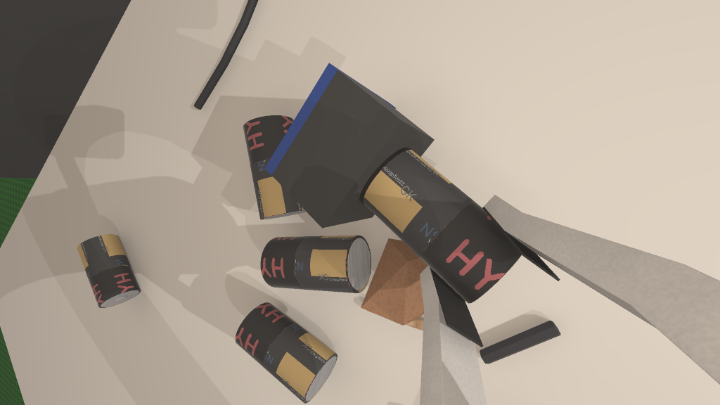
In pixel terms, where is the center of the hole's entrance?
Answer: x=385, y=177
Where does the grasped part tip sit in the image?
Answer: x=388, y=178
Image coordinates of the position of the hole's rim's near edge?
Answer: x=376, y=168
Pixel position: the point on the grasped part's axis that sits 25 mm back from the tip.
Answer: x=429, y=214
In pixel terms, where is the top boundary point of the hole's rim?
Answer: x=410, y=149
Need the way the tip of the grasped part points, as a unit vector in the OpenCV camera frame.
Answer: [-0.69, -0.66, 0.31]
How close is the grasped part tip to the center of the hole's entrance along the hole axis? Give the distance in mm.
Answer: 1.3 mm
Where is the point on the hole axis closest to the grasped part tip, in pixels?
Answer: x=388, y=179
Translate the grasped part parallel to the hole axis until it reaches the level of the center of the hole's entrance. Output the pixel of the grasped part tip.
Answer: x=386, y=176
